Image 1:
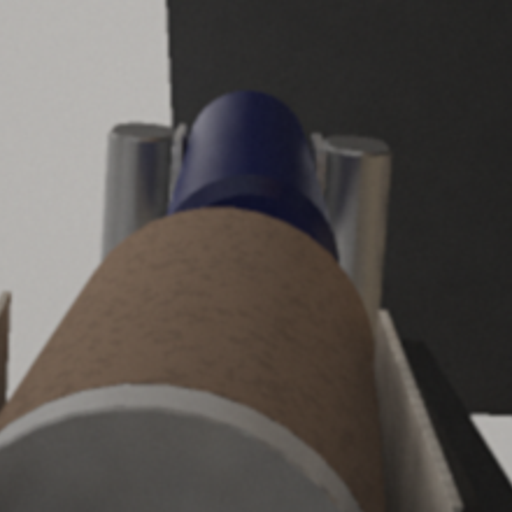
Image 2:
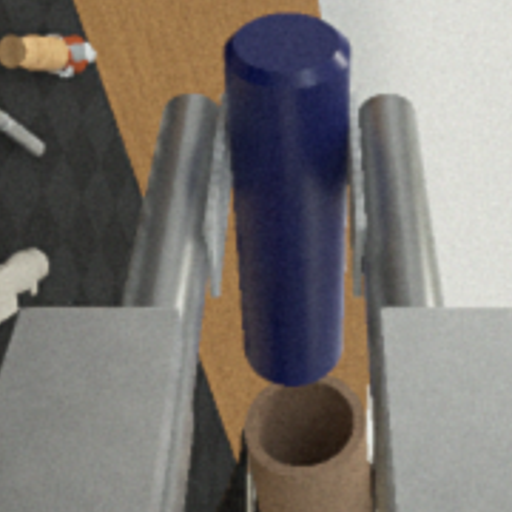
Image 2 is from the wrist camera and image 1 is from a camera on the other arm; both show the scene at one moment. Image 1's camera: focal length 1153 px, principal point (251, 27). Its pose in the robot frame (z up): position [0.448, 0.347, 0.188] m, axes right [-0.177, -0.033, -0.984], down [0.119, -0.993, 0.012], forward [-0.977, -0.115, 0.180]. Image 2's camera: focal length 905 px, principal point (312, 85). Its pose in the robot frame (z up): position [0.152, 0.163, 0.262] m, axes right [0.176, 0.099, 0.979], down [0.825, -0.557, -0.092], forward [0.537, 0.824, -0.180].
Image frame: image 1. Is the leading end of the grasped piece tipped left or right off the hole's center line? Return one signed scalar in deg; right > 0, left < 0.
+4
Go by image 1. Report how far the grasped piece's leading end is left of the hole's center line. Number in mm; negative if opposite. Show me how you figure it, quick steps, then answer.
Leading end at (247, 270), hole at (221, 357)
Gap along the axis ≈ 27.3 mm
Pushed straight in, it lands at (224, 360)
Its miss has a component of 3.5 px right
Scale that way ≈ 10.16 px/mm
Offset = 3.5 / 10.16 = 0.3 mm
Final answer: -0.3
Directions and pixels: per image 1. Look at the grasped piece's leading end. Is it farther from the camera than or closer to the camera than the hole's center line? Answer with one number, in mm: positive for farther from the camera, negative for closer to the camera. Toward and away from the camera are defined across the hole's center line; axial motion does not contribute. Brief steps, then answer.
Leading end at (247, 270), hole at (221, 357)
Gap along the axis ≈ 27.3 mm
Pushed straight in, it lands at (224, 360)
Its miss has a component of 1.9 px farther from the camera
Scale that way ≈ 9.67 px/mm
Offset = 1.9 / 9.67 = 0.2 mm
Final answer: +0.2
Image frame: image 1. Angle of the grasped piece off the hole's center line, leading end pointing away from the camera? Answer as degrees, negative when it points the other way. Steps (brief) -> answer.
Leading end at (247, 270)
50 mm back along its center line: (247, 185)
If it were straight, that would be at (273, 171)
The difference has a component of 19.2 px farther from the camera
At about 5.9 px/mm, that's 19.2 / 5.9 = 3.3 mm
Its back end leans asin(3.3 / 50) = 4° that way, so its leading end points closer to the camera
Final answer: -4
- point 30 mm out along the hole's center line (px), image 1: (247, 261)
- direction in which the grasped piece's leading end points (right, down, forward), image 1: [0.00, 0.07, -1.00]
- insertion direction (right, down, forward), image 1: [-0.08, 0.12, -0.99]
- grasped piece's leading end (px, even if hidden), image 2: (293, 349)
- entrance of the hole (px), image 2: (304, 422)
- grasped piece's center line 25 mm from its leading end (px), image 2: (291, 276)
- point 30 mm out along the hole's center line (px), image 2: (293, 340)
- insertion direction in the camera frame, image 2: [0.08, 0.83, 0.55]
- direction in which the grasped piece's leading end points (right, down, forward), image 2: [0.00, 0.80, 0.60]
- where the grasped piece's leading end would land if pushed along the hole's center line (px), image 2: (303, 423)
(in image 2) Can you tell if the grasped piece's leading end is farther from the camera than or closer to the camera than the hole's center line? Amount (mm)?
0.2 mm closer
